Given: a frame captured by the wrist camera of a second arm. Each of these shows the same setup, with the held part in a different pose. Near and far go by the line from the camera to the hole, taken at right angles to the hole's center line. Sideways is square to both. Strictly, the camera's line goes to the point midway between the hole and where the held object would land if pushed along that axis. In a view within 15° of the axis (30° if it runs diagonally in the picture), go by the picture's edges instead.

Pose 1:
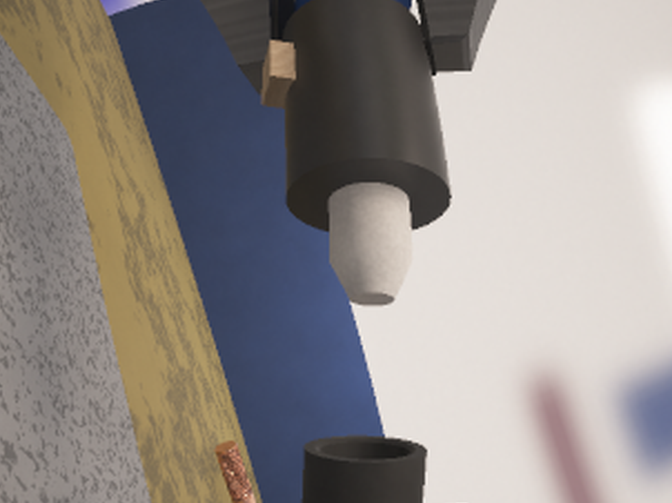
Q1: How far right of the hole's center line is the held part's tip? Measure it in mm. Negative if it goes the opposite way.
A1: +0.7

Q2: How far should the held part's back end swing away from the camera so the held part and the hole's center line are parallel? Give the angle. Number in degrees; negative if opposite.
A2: -14

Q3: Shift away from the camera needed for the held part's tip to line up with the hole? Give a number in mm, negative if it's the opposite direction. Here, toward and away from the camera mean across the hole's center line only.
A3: 0.0

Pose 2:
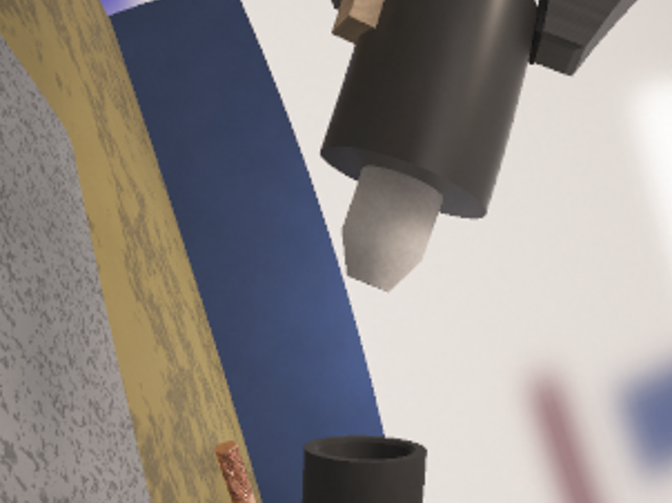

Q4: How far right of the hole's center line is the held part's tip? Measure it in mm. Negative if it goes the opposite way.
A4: 0.0

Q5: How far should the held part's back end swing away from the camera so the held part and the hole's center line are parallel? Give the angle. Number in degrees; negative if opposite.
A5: +4

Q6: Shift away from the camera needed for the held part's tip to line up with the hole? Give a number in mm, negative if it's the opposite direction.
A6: 0.0

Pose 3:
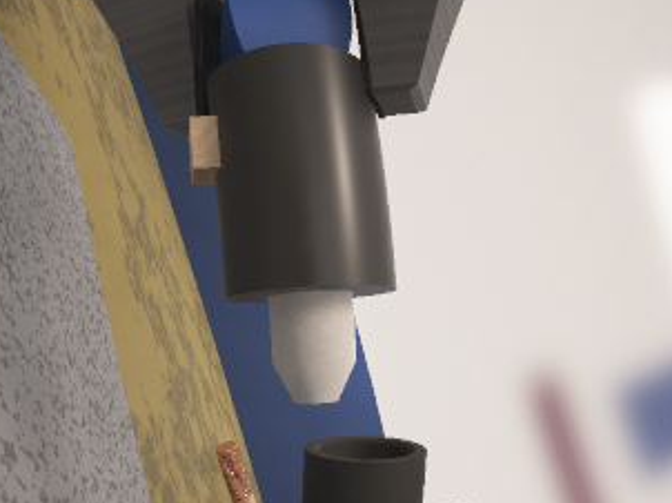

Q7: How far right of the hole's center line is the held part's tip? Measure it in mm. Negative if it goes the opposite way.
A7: -7.8

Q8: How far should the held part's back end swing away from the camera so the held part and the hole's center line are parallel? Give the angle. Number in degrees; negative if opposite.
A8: -1

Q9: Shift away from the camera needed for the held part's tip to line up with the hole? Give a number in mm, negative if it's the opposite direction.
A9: -1.1

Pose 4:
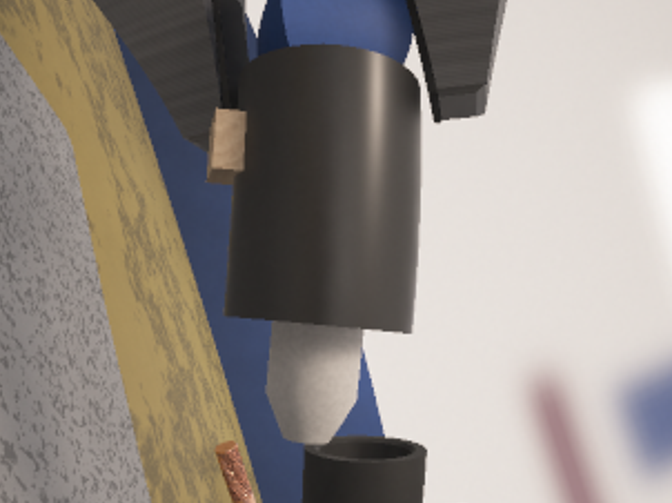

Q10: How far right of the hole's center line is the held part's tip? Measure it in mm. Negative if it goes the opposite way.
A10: -8.9

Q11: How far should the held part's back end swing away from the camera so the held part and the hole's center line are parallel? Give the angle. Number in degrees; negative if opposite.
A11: 0

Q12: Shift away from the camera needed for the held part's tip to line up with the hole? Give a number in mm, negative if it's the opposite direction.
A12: +5.3

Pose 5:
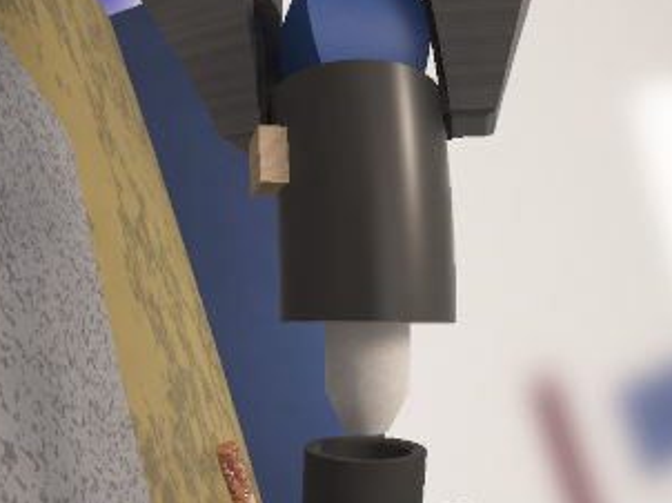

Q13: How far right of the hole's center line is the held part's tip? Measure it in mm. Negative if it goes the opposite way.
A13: 0.0

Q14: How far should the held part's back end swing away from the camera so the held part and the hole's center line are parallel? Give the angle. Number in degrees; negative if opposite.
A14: 0

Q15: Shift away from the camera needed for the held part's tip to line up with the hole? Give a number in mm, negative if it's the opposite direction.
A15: 0.0

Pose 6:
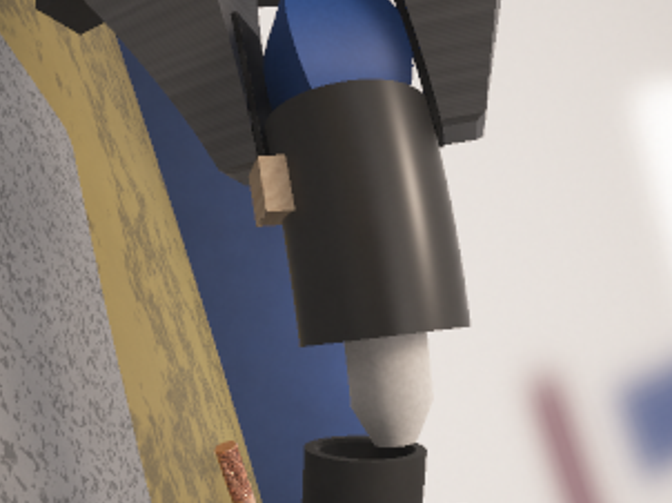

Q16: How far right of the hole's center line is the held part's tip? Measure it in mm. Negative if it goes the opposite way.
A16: +4.7

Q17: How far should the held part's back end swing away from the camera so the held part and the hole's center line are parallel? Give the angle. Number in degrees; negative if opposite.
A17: -1

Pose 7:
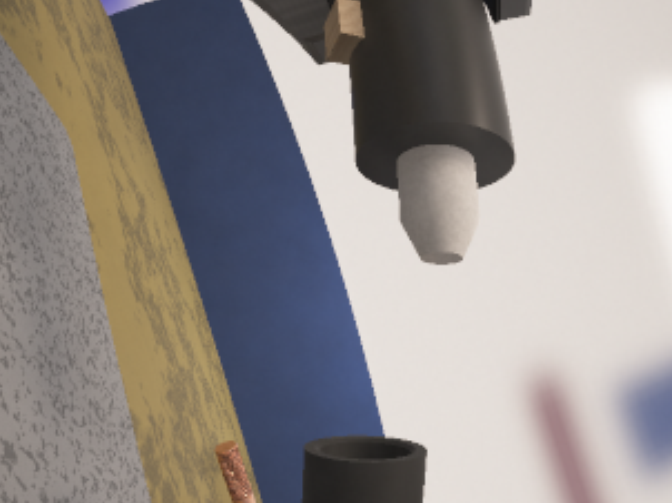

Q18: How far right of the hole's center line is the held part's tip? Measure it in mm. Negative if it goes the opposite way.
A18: +11.6

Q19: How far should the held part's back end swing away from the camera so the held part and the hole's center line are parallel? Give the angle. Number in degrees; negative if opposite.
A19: -9
